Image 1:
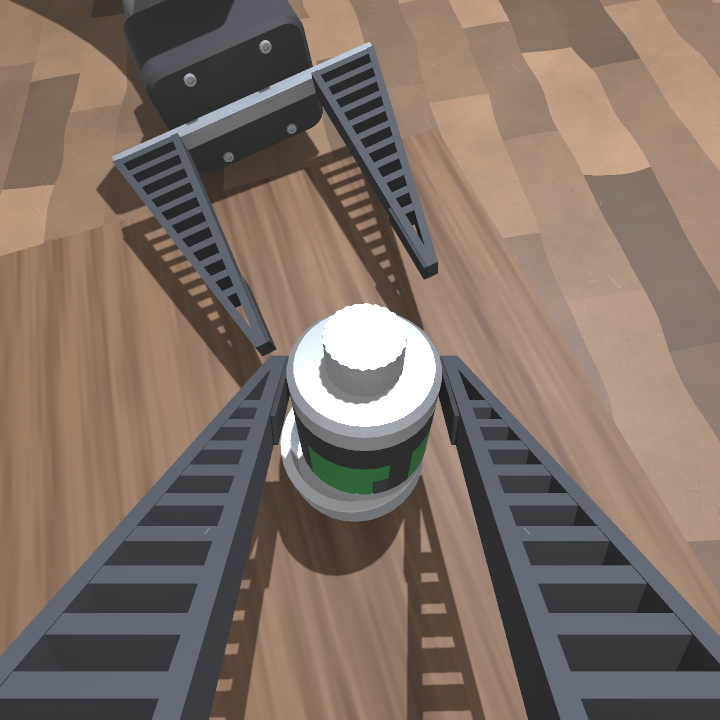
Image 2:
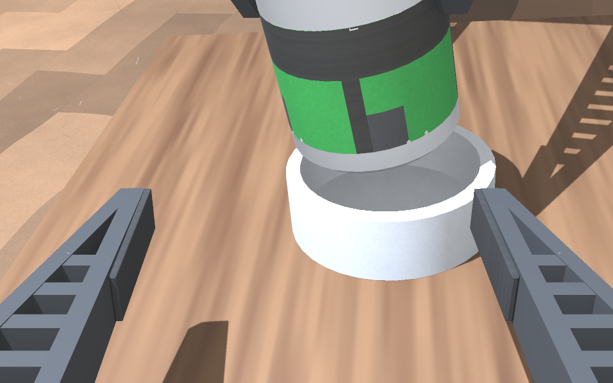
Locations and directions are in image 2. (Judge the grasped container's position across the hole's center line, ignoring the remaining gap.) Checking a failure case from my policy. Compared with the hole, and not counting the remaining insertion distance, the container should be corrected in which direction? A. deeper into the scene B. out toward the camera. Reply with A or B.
B

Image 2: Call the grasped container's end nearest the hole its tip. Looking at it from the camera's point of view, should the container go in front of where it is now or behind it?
front

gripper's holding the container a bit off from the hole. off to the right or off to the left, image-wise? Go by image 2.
to the left

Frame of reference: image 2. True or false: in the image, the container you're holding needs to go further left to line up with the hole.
False

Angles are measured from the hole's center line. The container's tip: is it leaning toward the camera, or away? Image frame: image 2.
away

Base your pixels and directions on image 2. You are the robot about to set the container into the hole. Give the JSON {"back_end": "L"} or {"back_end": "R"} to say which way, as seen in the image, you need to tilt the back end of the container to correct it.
{"back_end": "R"}
